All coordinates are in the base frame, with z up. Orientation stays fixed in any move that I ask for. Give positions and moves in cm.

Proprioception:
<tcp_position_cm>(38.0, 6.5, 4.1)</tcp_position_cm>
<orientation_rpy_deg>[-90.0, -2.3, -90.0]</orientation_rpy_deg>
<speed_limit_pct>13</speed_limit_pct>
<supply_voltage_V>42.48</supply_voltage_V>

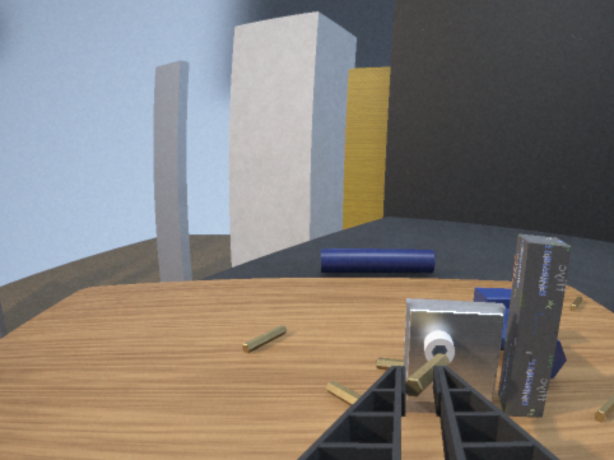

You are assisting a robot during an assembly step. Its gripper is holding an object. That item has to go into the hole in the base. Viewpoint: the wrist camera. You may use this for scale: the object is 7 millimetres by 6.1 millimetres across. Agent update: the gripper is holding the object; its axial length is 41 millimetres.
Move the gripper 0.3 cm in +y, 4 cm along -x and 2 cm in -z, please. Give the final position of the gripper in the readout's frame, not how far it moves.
(34.0, 6.8, 2.1)
